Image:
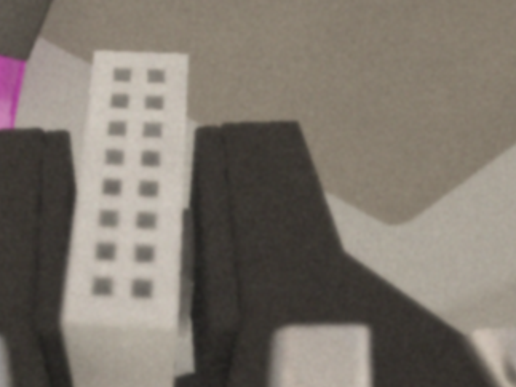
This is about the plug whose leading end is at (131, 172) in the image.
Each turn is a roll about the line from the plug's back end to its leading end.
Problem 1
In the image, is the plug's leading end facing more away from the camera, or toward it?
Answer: Toward

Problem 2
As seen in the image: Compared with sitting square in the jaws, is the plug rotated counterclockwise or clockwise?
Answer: Clockwise
